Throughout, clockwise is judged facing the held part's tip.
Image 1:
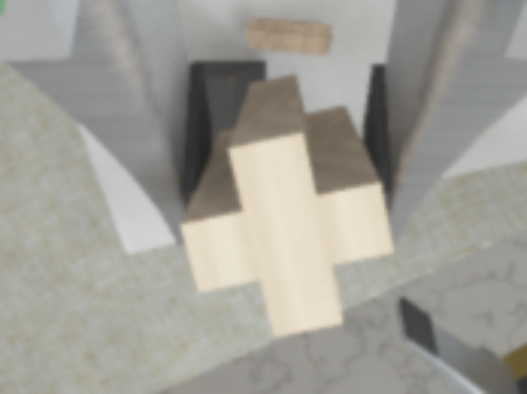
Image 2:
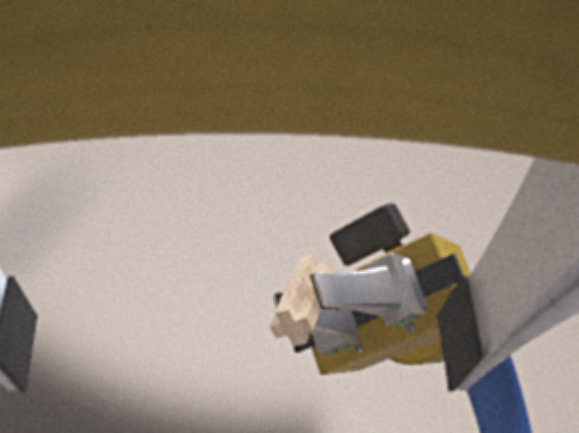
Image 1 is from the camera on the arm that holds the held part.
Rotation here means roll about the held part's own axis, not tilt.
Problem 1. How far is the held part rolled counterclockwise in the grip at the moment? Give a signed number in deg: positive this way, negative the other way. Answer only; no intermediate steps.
-12.3
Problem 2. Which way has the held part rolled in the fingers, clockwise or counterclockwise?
Clockwise
